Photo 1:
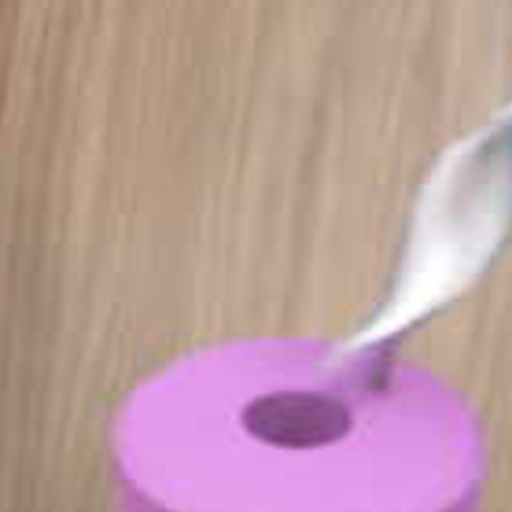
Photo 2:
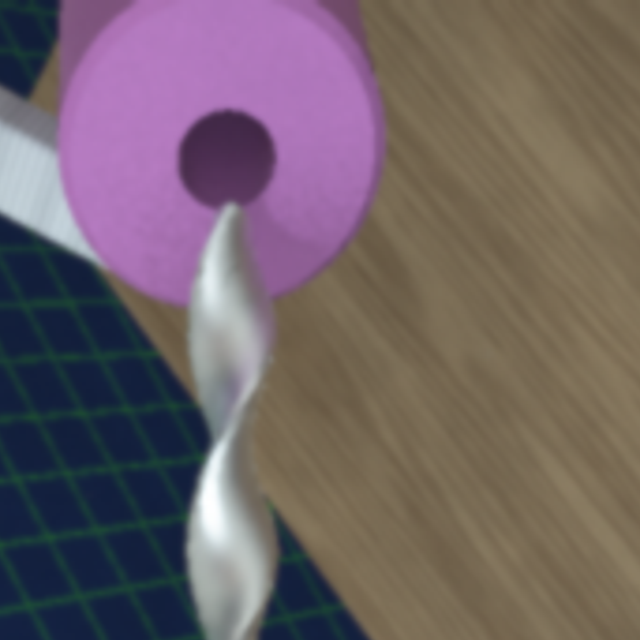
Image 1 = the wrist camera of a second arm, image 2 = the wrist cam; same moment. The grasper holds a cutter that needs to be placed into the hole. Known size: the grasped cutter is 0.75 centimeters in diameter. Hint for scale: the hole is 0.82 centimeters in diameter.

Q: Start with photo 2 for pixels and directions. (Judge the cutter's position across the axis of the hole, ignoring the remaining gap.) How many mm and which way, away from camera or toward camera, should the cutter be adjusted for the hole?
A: 4.5 mm toward the camera.

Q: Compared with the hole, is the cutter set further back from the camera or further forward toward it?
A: Further back
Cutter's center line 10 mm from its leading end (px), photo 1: (431, 261)
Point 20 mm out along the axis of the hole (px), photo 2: (240, 289)
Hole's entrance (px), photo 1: (297, 418)
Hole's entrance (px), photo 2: (226, 161)
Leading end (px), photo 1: (352, 377)

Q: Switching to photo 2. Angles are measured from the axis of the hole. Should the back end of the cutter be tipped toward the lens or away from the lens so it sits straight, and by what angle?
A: Toward the lens, 33°

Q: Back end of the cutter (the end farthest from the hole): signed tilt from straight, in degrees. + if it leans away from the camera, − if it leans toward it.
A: 33°
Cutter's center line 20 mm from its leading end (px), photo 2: (232, 462)
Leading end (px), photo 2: (232, 228)
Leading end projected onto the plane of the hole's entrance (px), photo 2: (231, 215)
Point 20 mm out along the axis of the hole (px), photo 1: (308, 154)
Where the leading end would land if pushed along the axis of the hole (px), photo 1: (350, 403)

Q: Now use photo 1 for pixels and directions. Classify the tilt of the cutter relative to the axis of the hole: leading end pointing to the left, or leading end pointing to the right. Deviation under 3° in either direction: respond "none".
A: Left

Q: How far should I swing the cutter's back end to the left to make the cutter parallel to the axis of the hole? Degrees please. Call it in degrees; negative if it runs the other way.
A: +30

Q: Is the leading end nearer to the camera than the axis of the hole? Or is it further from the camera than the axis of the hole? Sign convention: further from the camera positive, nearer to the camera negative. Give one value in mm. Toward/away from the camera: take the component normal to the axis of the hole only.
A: +2.5

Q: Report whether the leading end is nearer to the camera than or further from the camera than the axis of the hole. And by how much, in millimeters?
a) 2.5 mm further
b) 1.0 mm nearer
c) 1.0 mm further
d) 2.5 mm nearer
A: a
